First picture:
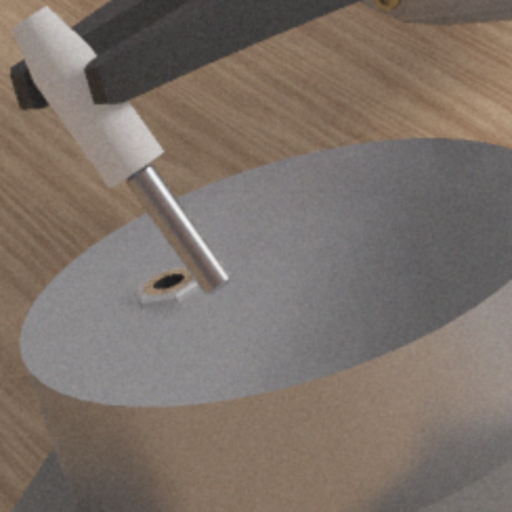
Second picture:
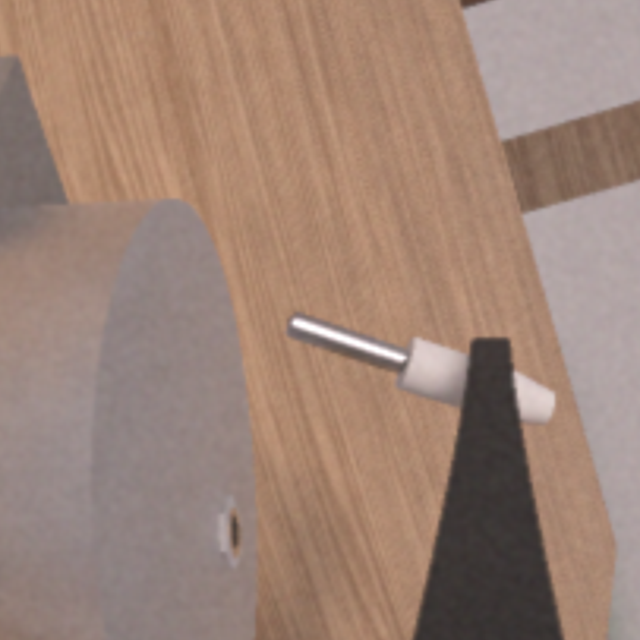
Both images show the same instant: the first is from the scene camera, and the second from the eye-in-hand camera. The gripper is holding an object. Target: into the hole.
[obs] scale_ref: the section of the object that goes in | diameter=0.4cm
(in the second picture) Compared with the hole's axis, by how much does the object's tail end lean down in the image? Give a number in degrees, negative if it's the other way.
20.1
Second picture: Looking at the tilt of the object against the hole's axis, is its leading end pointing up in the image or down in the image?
up
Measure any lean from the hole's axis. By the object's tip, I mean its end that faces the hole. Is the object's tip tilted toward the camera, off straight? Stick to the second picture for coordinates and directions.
Yes.
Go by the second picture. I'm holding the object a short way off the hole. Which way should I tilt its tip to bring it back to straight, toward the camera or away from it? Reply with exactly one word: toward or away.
away
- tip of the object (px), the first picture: [220, 288]
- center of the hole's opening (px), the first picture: [168, 281]
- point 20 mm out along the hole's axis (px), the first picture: [127, 152]
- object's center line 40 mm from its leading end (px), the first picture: [33, 24]
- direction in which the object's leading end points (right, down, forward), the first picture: [0.57, 0.82, 0.06]
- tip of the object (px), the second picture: [288, 322]
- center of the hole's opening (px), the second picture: [234, 532]
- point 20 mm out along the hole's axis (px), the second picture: [373, 529]
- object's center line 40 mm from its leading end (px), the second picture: [542, 406]
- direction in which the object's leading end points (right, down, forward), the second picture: [-0.92, -0.34, -0.21]
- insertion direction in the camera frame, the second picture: [-1.00, 0.05, -0.05]
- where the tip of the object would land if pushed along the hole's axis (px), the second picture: [225, 325]
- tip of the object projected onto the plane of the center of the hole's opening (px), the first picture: [240, 352]
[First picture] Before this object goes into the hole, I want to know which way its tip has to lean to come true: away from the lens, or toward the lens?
Away from the lens
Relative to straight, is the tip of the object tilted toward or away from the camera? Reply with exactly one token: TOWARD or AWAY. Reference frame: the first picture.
TOWARD
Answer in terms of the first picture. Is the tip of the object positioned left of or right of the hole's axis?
right
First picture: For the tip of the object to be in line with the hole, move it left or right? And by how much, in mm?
left, 6.1 mm
